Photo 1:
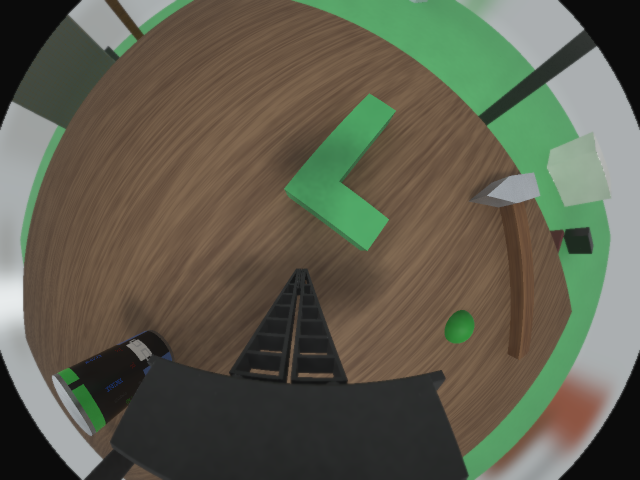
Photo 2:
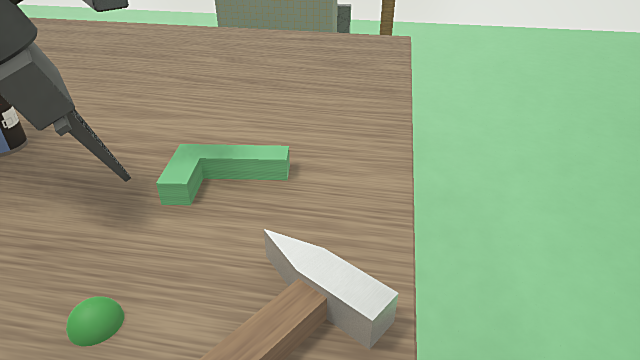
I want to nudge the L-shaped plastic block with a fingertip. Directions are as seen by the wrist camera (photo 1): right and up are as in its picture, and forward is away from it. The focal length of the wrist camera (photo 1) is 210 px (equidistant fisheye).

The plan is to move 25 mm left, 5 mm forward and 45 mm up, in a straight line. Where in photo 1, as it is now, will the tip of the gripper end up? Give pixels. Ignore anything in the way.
(271, 214)

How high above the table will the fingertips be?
7 mm

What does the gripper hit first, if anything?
Nothing
